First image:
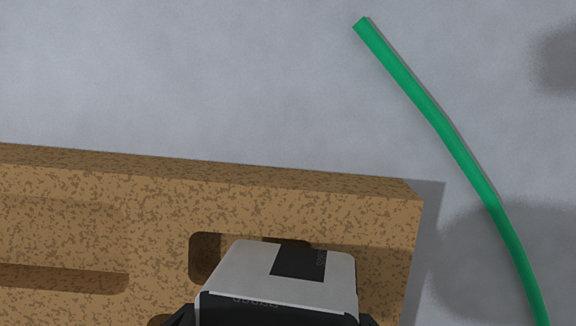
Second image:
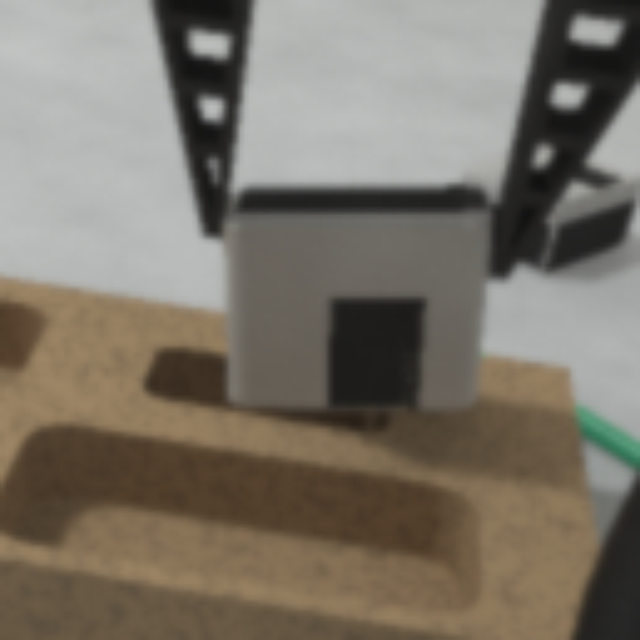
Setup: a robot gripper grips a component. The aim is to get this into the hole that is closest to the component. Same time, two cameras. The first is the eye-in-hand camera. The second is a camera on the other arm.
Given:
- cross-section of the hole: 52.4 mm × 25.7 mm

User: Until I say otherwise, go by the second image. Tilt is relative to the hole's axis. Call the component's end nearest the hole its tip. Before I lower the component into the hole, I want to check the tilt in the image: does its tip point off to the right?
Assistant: Yes
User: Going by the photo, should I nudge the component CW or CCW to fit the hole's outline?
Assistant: Nudge it 1.7° CW.
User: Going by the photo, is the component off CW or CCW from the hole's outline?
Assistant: It's off 1.7° CCW.
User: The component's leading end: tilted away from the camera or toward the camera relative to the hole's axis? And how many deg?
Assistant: toward, 1.1°
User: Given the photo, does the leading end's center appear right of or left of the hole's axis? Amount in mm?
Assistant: right, 17 mm
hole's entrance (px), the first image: [250, 263]
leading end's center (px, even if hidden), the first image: [291, 272]
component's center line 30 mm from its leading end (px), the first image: [277, 319]
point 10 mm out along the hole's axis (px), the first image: [247, 276]
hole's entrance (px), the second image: [268, 388]
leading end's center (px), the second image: [352, 384]
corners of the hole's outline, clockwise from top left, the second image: [158, 343], [391, 381], [387, 437], [138, 396]
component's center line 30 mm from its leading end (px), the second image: [356, 244]
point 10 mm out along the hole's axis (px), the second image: [275, 345]
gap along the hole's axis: 4 mm
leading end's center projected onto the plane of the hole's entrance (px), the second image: [348, 401]
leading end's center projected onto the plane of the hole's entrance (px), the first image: [291, 266]
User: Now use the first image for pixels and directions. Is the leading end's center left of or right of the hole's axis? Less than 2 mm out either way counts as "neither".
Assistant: right
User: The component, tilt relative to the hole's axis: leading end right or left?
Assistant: right
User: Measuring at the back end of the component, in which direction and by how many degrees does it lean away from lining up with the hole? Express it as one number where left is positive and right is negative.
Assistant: +8.8°
